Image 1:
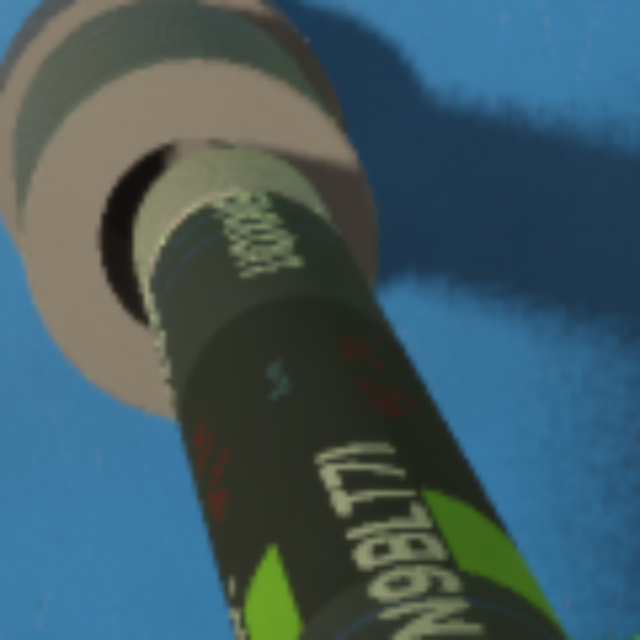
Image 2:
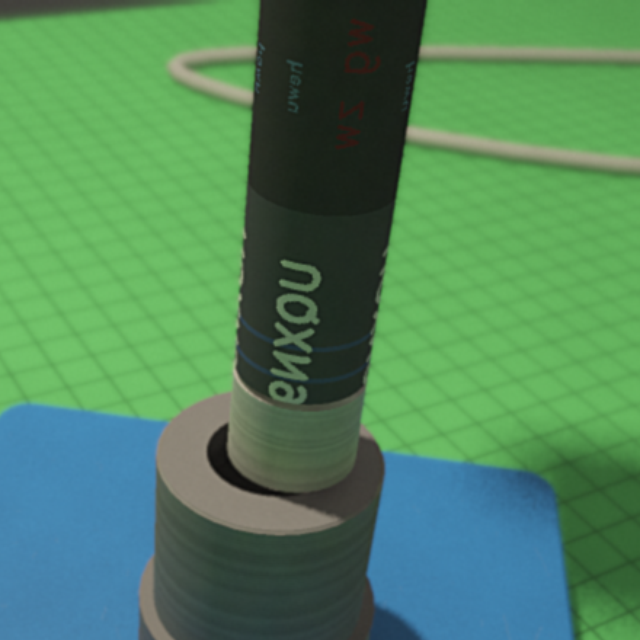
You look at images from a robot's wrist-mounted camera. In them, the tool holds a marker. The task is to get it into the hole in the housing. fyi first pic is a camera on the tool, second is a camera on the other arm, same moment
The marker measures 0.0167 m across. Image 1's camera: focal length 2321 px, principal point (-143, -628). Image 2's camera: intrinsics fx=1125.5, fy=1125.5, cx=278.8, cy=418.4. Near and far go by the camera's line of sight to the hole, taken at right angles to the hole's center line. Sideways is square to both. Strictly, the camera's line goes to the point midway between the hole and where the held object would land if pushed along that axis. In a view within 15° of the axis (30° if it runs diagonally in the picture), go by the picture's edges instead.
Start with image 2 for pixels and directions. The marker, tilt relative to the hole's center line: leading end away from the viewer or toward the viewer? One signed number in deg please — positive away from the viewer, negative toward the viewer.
0
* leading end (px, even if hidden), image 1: (231, 242)
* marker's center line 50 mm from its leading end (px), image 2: (333, 82)
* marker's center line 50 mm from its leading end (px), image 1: (332, 490)
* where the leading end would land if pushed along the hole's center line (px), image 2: (290, 456)
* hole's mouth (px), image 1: (200, 241)
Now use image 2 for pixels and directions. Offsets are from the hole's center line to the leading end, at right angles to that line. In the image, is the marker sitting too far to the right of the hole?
Yes
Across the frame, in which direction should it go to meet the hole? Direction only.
left
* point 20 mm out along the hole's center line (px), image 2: (284, 324)
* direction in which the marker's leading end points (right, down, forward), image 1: [0.03, 0.06, 1.00]
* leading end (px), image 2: (291, 455)
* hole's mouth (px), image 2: (271, 453)
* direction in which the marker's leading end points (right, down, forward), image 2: [-0.08, 0.79, 0.60]
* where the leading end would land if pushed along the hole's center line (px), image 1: (231, 242)
